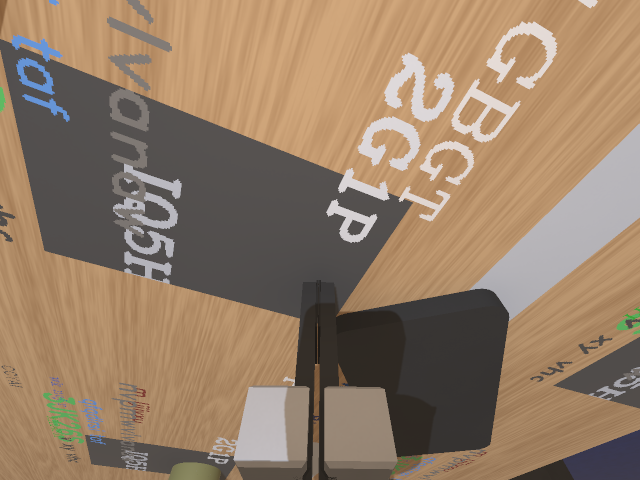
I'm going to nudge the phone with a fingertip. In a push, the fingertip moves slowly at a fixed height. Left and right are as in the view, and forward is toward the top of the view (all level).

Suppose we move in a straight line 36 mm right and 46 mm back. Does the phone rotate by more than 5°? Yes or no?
No
